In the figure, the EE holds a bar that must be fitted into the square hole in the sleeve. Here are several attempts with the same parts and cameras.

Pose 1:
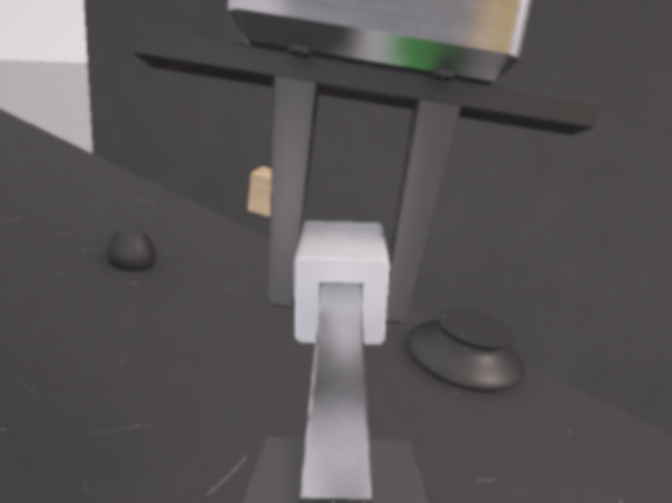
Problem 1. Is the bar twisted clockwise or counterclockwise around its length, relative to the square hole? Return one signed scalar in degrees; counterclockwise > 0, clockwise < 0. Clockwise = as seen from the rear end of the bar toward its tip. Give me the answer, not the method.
0

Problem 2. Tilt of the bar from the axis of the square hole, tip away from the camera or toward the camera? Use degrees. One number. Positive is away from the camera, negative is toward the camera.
0

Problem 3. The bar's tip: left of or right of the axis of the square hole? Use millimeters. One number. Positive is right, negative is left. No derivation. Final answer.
0.0
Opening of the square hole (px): [340, 303]
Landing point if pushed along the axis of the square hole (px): [340, 303]
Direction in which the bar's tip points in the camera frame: [0.00, -0.53, 0.85]

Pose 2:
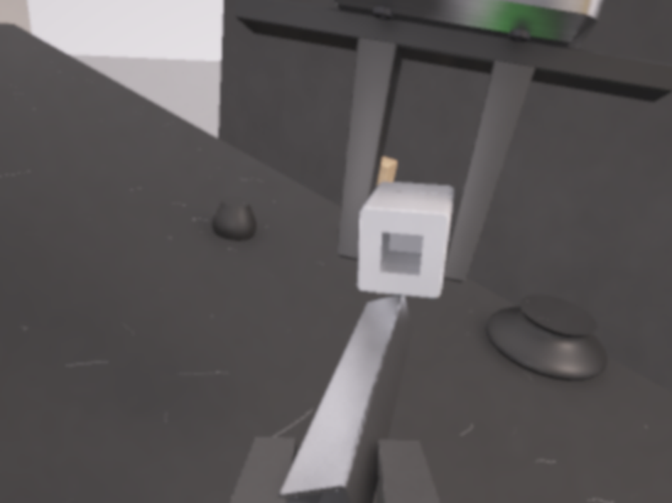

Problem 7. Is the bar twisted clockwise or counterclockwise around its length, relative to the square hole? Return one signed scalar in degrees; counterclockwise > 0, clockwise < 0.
20

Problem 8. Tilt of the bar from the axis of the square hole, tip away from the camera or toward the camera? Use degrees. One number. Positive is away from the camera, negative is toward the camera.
3
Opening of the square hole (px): [401, 254]
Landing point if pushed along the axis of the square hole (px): [397, 292]
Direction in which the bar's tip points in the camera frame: [0.18, -0.47, 0.86]

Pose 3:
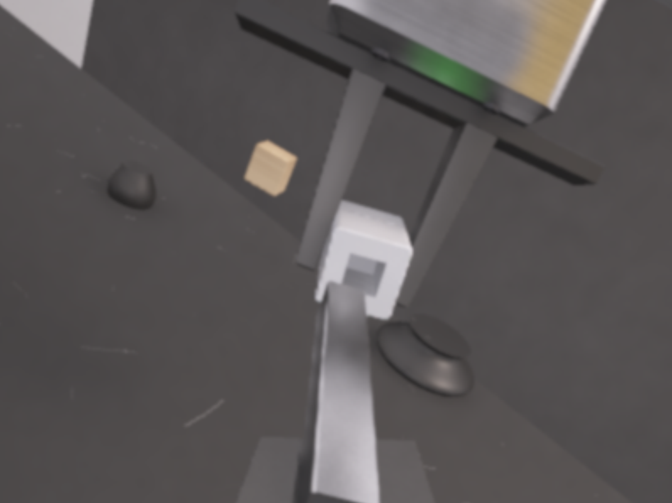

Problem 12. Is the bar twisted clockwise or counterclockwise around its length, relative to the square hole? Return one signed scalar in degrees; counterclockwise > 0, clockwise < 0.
-3

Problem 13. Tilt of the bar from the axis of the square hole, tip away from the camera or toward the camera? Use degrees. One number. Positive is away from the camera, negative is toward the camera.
0

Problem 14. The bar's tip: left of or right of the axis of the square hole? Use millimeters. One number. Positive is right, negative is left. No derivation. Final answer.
-6.2
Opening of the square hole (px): [363, 275]
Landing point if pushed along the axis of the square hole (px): [341, 269]
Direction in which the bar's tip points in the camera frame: [0.00, -0.53, 0.85]

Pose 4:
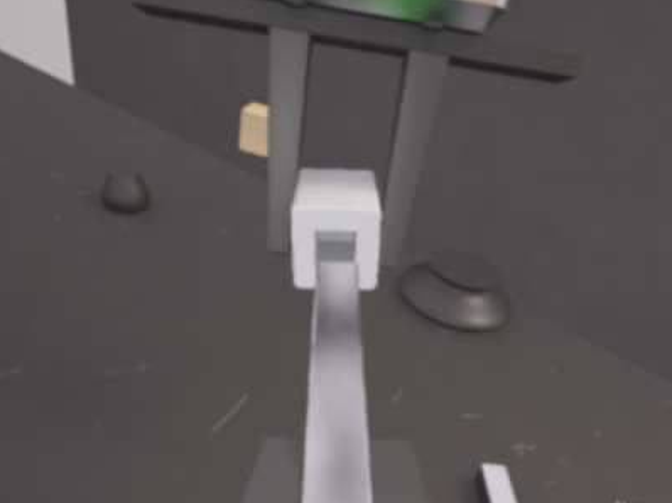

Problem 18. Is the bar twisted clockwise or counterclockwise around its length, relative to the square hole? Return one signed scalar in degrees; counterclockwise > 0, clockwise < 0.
0

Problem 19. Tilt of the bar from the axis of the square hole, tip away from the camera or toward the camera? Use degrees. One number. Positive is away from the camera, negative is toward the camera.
0

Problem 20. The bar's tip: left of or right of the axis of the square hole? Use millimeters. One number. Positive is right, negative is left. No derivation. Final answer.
0.4
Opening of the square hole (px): [335, 250]
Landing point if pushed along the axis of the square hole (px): [336, 251]
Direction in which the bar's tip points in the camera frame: [-0.01, -0.61, 0.79]

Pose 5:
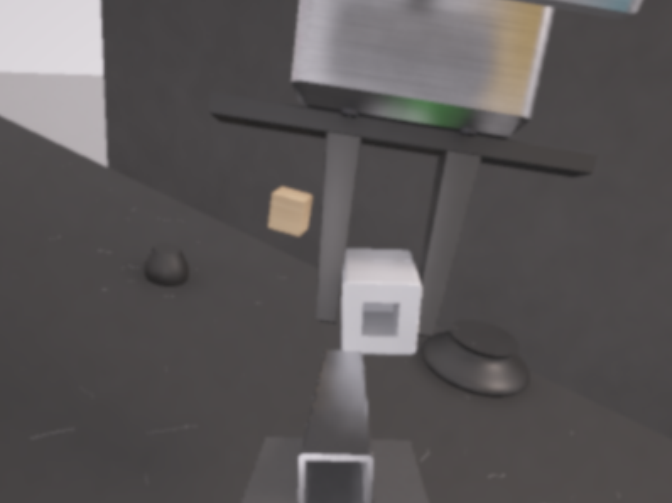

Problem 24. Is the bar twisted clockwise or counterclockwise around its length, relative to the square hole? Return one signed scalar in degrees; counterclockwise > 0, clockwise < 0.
0

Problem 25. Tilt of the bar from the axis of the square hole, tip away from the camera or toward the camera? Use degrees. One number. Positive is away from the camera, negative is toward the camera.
16

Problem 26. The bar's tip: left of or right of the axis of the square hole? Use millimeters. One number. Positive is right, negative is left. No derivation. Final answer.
-11.3
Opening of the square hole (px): [380, 319]
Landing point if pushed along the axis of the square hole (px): [343, 329]
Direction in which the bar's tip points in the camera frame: [0.00, -0.26, 0.97]

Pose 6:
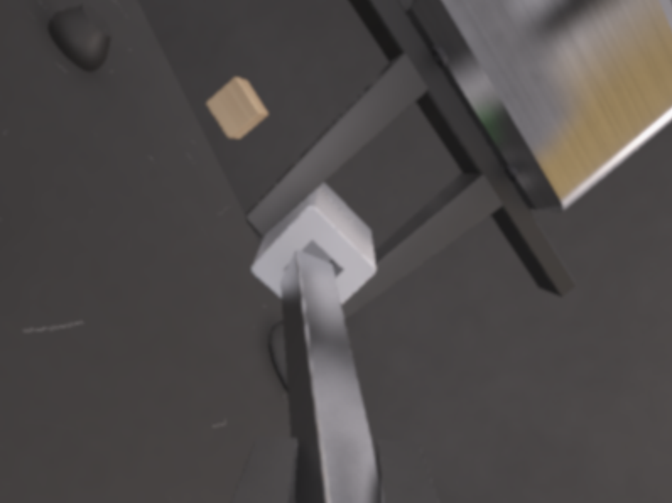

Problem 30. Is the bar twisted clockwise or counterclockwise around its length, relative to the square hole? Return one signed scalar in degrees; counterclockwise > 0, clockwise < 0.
18

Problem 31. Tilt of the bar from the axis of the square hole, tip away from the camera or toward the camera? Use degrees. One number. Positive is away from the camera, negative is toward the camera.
-6

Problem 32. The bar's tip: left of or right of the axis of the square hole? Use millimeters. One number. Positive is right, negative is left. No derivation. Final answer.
-1.6
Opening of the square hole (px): [313, 270]
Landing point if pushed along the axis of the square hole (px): [307, 266]
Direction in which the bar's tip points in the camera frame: [-0.12, -0.63, 0.77]

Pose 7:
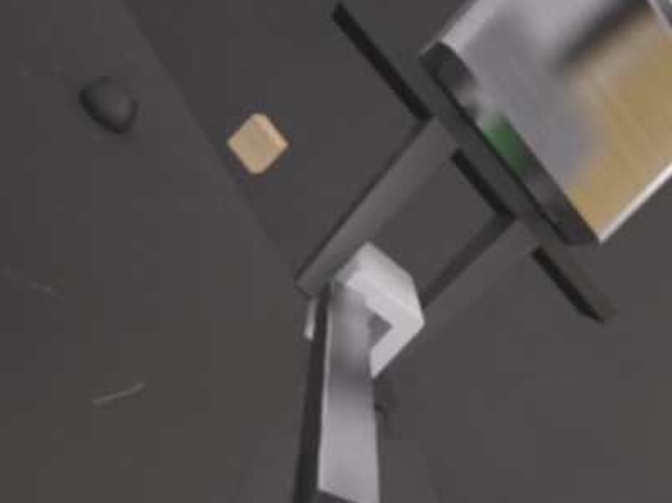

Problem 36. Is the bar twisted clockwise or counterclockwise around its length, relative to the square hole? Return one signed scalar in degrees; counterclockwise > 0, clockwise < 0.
12

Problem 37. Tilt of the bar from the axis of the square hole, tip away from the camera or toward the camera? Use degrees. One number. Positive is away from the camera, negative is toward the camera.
0

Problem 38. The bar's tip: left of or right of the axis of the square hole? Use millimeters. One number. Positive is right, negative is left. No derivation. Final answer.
-6.0
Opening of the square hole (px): [364, 328]
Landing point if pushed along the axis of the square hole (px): [340, 299]
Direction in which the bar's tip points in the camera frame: [0.00, -0.53, 0.85]

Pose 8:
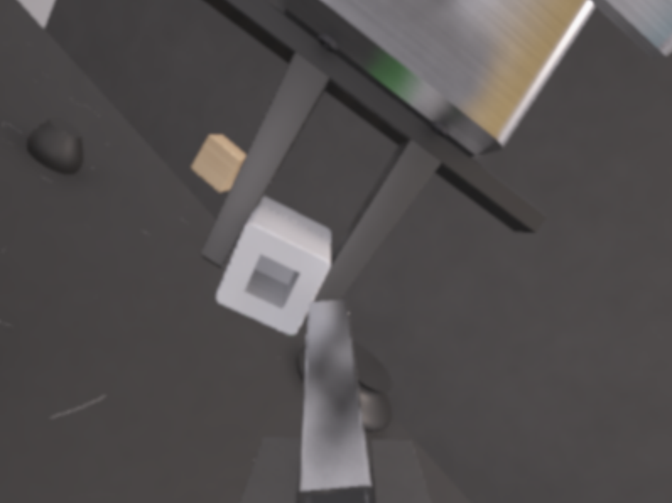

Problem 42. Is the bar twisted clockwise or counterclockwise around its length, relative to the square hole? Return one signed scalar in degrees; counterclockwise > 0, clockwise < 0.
32

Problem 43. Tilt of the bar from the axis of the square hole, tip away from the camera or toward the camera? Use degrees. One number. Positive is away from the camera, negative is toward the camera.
2

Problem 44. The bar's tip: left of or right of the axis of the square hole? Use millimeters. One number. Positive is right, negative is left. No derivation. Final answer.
16.0
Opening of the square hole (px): [272, 282]
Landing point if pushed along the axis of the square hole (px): [329, 311]
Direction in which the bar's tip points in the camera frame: [-0.04, -0.46, 0.88]
